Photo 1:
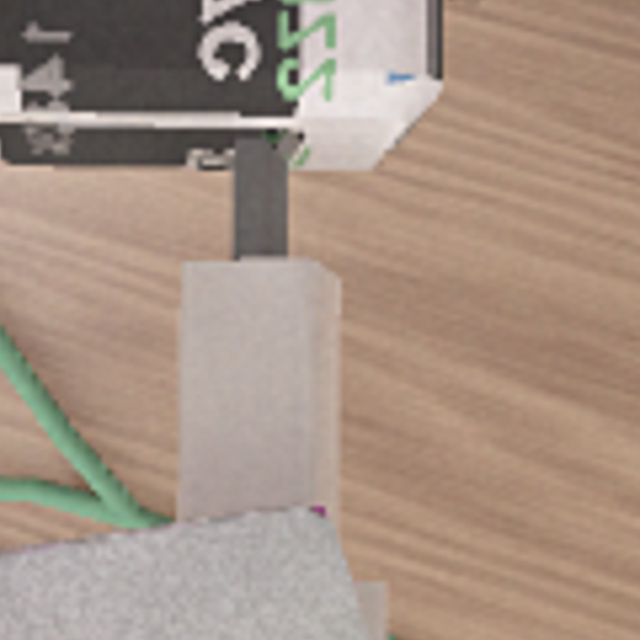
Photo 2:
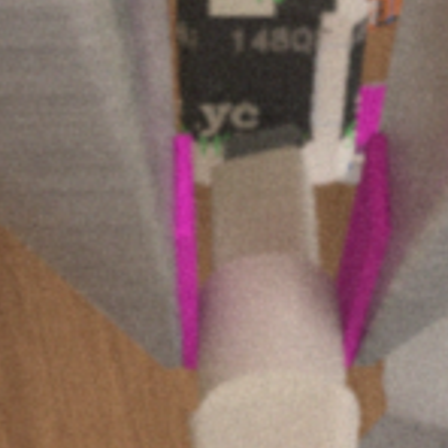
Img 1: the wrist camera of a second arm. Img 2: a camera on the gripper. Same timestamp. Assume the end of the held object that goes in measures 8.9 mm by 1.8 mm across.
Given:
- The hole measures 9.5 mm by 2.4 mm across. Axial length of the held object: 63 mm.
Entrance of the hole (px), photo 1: (279, 144)
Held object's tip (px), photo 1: (263, 150)
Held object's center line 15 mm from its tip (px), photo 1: (261, 403)
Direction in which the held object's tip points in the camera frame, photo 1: [0.02, -0.99, 0.11]
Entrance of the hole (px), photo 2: (271, 141)
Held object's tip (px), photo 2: (260, 136)
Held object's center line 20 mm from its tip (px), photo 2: (266, 266)
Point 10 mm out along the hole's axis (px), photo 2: (274, 203)
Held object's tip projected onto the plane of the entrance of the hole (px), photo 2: (260, 135)
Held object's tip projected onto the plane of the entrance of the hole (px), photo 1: (263, 148)

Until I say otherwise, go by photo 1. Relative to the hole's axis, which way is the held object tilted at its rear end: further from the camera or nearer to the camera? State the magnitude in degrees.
0°

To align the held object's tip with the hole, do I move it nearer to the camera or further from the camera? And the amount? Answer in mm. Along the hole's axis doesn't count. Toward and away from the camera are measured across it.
1 mm nearer

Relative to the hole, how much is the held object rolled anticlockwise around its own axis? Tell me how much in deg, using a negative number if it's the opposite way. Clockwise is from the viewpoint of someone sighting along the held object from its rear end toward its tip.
16

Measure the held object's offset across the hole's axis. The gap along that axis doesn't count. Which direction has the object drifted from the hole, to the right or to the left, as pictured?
It has drifted to the left.
